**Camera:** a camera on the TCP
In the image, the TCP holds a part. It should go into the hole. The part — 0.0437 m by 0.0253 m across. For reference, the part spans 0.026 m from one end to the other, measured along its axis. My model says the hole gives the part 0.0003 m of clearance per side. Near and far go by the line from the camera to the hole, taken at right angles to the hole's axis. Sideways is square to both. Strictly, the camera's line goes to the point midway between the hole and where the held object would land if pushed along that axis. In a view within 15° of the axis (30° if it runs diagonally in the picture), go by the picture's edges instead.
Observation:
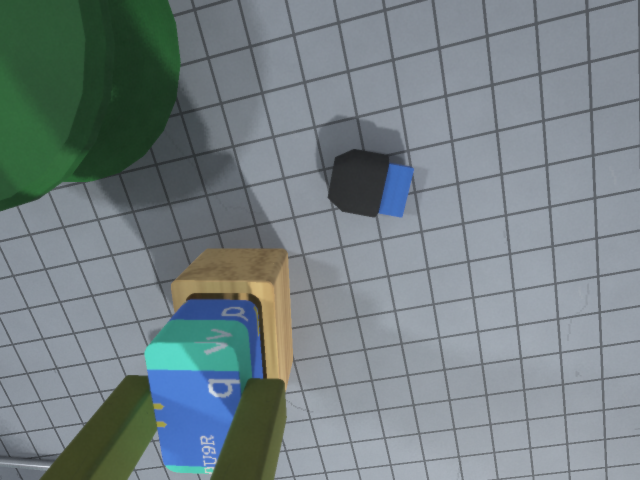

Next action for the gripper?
It's lined up and straight, so slide it straight in.
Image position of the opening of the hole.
(228, 351)
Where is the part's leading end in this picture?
(224, 358)
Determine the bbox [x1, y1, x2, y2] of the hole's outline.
[183, 292, 269, 406]
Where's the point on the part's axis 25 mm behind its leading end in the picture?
(199, 410)
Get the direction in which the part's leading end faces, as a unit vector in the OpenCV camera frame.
[0.07, -0.30, 0.95]
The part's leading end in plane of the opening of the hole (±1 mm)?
no
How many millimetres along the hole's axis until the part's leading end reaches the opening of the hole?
4 mm
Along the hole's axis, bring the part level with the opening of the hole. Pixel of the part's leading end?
(227, 351)
